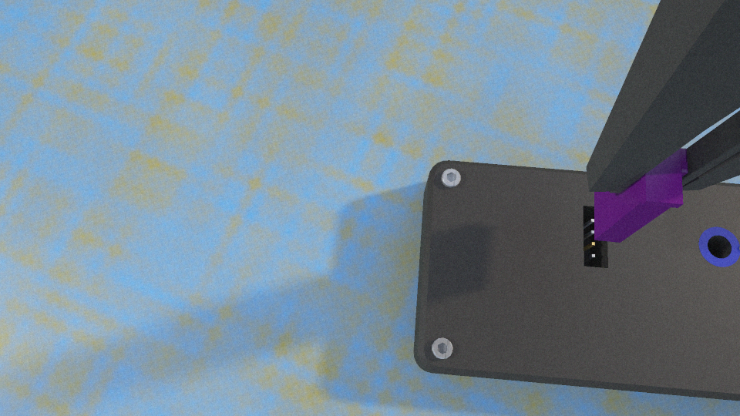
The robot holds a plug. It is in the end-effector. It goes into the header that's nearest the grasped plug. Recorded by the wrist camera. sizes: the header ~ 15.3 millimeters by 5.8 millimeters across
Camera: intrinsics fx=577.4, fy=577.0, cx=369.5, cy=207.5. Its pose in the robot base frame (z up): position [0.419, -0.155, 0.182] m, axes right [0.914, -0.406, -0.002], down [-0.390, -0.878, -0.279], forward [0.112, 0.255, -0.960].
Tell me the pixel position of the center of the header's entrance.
(595, 236)
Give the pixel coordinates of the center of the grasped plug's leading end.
(606, 208)
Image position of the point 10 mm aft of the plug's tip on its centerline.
(622, 194)
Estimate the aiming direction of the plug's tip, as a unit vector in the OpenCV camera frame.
[0.06, 0.31, 0.95]
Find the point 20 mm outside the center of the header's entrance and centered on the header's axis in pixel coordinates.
(630, 214)
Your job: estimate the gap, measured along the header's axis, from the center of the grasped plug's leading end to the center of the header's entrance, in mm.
15
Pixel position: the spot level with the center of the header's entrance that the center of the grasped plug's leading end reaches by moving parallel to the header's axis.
(582, 226)
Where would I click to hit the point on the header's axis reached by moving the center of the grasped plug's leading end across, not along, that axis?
(621, 220)
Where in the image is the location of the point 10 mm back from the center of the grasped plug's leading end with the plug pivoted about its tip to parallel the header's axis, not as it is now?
(625, 195)
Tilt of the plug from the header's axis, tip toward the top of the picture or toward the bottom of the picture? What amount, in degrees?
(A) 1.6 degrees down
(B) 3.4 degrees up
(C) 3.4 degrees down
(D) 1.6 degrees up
A
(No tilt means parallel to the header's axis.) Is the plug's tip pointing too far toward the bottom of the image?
Yes
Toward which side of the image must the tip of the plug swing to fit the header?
Left
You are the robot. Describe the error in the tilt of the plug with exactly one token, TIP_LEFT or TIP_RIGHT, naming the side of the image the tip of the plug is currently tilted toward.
TIP_RIGHT
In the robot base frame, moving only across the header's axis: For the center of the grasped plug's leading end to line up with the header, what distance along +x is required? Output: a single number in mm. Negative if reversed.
2
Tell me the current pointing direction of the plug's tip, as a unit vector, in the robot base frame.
[0.04, -0.05, -1.00]
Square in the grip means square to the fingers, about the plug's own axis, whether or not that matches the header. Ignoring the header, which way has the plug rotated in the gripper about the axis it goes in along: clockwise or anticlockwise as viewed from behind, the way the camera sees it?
clockwise
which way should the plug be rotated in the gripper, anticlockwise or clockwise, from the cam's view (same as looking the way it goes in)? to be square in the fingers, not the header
anticlockwise
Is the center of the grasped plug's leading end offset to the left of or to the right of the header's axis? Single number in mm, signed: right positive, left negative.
-3
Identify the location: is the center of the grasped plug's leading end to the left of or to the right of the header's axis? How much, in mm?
3 mm left
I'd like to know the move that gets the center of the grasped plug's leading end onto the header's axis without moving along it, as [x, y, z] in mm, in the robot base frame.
[1.7, -3.6, 0.0]
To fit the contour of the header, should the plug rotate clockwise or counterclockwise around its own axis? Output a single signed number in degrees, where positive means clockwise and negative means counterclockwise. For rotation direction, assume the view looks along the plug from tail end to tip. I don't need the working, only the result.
-1.6
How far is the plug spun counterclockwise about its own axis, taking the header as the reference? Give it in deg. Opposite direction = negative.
-1.6
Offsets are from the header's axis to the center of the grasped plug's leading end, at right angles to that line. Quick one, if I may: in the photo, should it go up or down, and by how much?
Down, 3 mm
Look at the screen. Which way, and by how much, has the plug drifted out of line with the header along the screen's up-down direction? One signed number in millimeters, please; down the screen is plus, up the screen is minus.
-3 mm
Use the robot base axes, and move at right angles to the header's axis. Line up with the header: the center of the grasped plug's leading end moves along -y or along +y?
-y
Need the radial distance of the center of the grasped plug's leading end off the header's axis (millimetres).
4
